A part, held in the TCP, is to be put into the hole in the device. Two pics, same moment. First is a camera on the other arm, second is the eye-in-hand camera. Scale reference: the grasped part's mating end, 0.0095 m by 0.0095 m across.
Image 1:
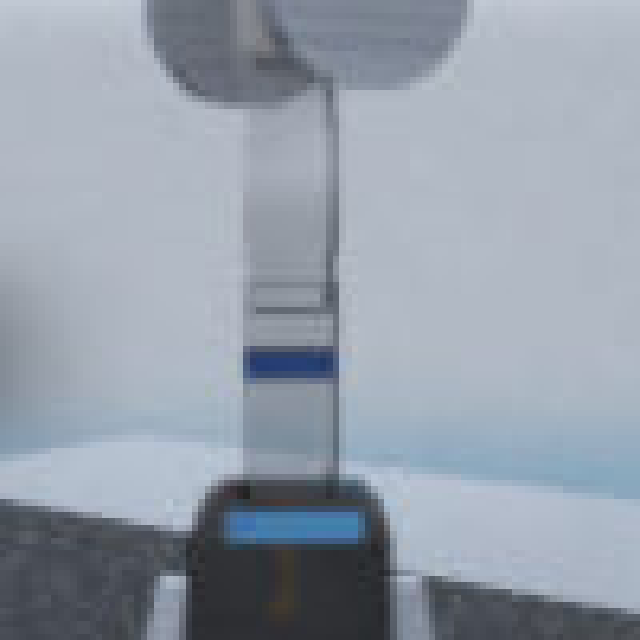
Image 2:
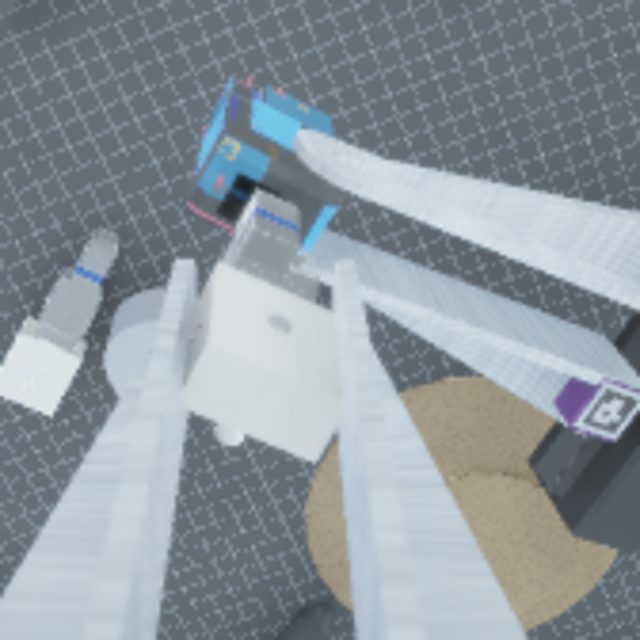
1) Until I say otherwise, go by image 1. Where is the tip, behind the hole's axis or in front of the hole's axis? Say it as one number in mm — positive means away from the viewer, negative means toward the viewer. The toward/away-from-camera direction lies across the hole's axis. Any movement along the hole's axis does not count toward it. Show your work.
Image 1: tip at (288, 494), hole at (285, 489)
Image 2: tip at (267, 211), hole at (249, 204)
Let g be the gap along the axis, d the offset away from image 1's camera, and s the offset to the right in image 1
s ≈ 0.3 mm
In image 1 it looks -0.5 mm out along the axis: 0.99 g + 0.15 d = -0.5
In image 2 it looks 4.1 mm across the axis (right is positive): -0.91 d + 0.4 s = 4.1
Solving: g = 0.2 mm, d = -4.4 mm
=> -4.4

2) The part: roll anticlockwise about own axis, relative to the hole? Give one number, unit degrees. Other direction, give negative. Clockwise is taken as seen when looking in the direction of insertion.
2

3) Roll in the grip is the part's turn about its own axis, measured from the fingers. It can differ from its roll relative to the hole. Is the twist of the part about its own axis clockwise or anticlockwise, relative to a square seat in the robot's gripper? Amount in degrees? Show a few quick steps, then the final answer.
Across its tip, its midline runs from (254, 494) to (322, 494)
Square in the fingers, that would run from (258, 497) to (318, 492)
So it's rolled about 25° clockwise
=> clockwise, 25°

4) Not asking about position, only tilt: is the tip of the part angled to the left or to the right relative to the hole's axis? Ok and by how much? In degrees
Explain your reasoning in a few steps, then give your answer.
Tip at (288, 494)
30 mm back along its center line: (288, 203)
If it were straight, that would be at (288, 203)
The difference has a component of 0.0 px to the left
At about 9.77 px/mm, that's 0.0 / 9.77 = 0.0 mm
Its rear end leans asin(0.0 / 30) = 0° that way
=> 0°
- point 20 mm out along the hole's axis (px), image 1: (285, 300)
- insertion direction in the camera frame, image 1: [0.00, 1.00, 0.04]
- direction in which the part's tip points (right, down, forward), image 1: [0.00, 1.00, 0.04]
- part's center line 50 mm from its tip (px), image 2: (264, 333)
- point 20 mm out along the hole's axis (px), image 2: (246, 244)
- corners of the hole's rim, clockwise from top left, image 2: (238, 171), (283, 194), (259, 235), (215, 213)
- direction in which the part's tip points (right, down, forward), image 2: [0.01, -0.30, 0.95]
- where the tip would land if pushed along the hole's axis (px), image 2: (267, 211)
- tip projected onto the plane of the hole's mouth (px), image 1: (288, 496)

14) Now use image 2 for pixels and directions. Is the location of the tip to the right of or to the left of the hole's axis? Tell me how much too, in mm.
right, 4.0 mm

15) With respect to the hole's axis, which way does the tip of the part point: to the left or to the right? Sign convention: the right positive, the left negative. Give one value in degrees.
0
